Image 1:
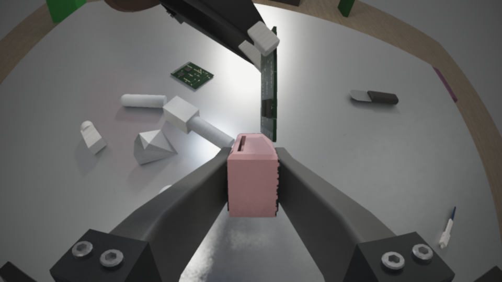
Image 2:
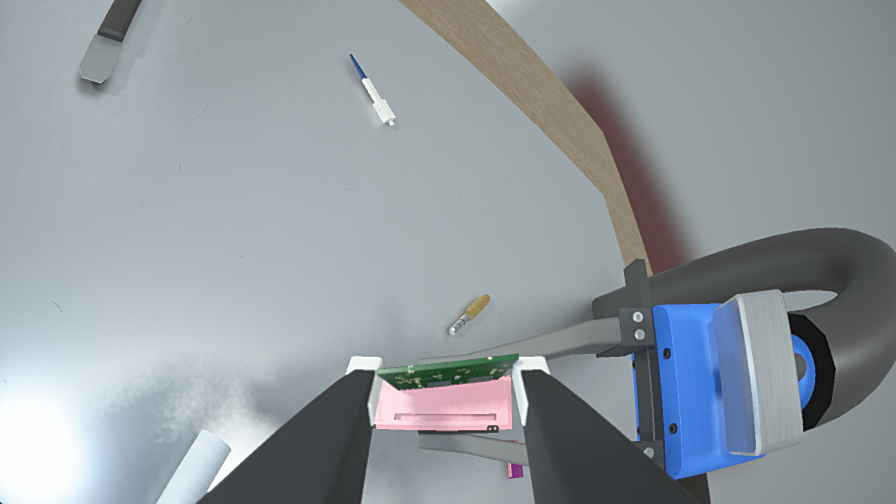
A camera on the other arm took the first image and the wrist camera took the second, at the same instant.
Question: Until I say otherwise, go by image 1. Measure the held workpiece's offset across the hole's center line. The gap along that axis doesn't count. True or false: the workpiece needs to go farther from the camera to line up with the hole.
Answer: True
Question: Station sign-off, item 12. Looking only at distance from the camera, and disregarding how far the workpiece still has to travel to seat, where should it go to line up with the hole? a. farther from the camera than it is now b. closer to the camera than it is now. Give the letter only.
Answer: a
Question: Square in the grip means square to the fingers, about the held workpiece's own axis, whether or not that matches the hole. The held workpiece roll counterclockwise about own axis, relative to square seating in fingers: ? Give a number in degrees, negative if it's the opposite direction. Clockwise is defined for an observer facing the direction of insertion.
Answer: +6
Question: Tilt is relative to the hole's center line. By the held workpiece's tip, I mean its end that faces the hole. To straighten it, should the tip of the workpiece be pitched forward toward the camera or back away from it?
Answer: The tip should be pitched back away from the camera.
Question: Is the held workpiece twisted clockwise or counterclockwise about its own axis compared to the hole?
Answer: counterclockwise
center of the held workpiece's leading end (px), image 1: [267, 136]
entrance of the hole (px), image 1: [242, 142]
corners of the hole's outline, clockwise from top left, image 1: [241, 135], [246, 135], [243, 151], [237, 151]
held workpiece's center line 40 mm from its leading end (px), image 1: [267, 59]
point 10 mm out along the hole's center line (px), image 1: [242, 123]
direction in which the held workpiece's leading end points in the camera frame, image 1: [-0.01, 0.99, 0.16]
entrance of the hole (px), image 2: [445, 417]
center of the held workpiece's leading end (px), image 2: [448, 383]
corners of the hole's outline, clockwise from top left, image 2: [394, 413], [496, 413], [496, 420], [394, 420]
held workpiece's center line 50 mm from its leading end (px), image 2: [448, 365]
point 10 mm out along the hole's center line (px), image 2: [446, 417]
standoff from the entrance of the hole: 3 mm
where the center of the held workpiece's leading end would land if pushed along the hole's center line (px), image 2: [447, 384]
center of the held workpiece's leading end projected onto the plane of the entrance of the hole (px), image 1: [266, 142]
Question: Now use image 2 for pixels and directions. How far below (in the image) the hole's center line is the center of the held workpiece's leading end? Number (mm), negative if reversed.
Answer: -13
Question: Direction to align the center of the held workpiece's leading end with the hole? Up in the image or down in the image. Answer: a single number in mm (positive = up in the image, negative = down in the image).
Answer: -13
